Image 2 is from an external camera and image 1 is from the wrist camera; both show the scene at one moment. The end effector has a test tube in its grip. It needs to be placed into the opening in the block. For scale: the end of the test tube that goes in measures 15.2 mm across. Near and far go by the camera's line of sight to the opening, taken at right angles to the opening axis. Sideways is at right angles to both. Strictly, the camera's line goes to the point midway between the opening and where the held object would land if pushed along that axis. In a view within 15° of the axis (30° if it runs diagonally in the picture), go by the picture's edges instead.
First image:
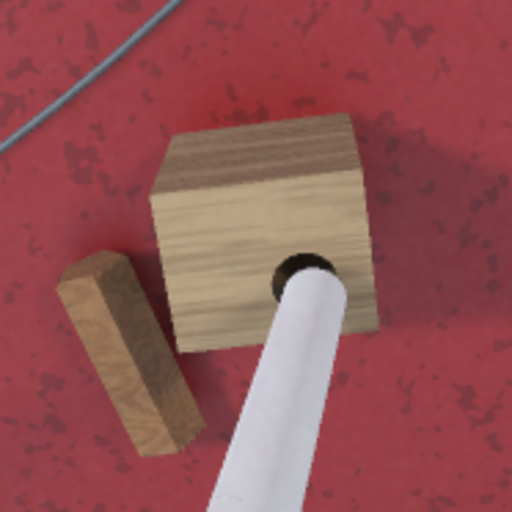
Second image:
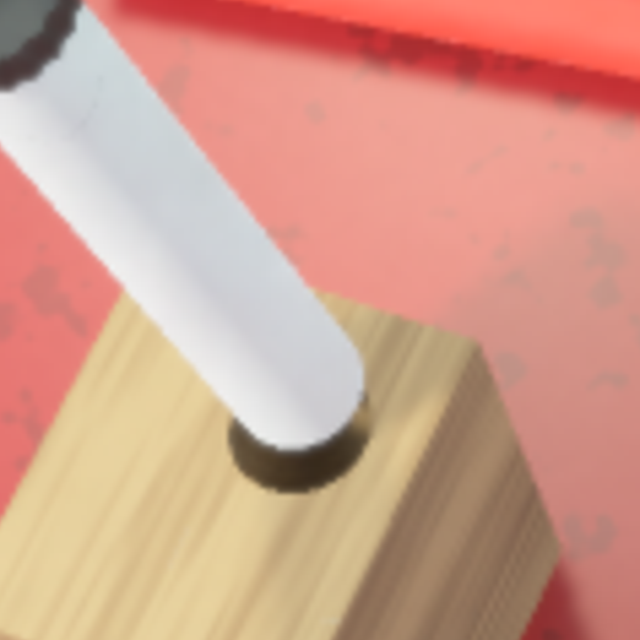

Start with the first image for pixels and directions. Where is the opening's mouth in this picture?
(305, 284)
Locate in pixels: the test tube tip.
(315, 295)
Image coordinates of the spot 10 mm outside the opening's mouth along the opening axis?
(306, 300)
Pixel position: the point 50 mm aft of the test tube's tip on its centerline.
(286, 398)
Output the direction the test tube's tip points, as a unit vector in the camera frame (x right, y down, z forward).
[0.17, -0.35, 0.92]
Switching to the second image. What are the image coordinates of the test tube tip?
(301, 387)
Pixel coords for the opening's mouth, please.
(300, 427)
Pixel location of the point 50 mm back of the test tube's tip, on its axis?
(171, 230)
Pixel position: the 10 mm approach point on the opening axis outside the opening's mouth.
(281, 388)
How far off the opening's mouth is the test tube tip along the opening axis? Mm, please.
6.4 mm
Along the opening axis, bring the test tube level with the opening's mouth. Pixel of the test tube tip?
(312, 412)
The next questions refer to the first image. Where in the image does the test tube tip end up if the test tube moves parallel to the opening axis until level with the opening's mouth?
(314, 285)
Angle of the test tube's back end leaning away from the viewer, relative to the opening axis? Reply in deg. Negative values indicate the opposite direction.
0
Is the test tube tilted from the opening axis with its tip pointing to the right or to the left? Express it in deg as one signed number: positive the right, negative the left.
+8
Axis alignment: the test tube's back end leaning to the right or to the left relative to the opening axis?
Left
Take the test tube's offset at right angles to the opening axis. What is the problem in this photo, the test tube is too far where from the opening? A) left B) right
B
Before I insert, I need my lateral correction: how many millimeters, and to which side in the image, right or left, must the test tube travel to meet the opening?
2.3 mm, left
